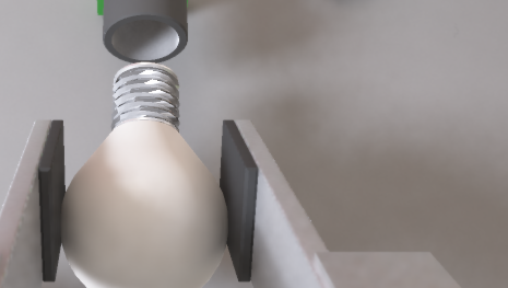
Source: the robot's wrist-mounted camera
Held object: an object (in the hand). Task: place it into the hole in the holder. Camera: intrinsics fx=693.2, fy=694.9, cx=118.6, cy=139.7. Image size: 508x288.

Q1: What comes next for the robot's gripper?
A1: It's lined up and straight, so slide it straight in.
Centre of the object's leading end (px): [146, 79]
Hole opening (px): [145, 40]
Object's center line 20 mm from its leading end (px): [144, 165]
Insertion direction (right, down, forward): [0.01, -0.88, 0.48]
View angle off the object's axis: 56 degrees
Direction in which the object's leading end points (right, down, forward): [0.03, -0.87, 0.48]
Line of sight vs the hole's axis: 53 degrees
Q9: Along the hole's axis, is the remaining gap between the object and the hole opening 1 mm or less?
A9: No
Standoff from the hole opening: 10 mm
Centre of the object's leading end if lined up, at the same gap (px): [145, 79]
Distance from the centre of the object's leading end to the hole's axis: 0 mm
